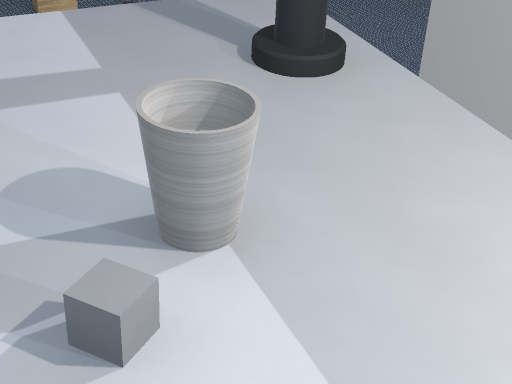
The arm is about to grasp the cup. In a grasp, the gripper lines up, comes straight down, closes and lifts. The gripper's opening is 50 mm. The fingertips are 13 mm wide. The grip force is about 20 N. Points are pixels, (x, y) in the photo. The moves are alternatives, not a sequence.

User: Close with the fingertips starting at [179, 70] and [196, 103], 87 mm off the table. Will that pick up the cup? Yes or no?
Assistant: Yes

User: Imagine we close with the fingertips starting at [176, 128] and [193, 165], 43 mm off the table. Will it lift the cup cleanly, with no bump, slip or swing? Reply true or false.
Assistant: true

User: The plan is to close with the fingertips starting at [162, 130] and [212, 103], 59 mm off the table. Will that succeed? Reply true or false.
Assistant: false

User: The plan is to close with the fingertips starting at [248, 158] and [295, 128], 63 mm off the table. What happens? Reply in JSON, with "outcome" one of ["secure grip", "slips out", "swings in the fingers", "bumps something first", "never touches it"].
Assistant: {"outcome": "bumps something first"}
